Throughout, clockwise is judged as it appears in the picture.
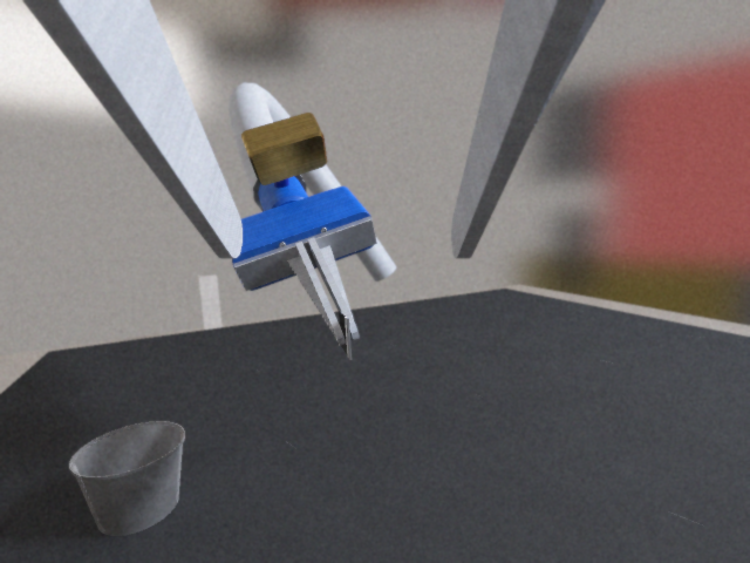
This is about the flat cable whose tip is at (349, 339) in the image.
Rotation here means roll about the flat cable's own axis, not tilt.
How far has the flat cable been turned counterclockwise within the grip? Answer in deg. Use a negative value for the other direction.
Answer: -16

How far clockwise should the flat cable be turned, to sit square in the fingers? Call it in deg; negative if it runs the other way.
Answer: -16
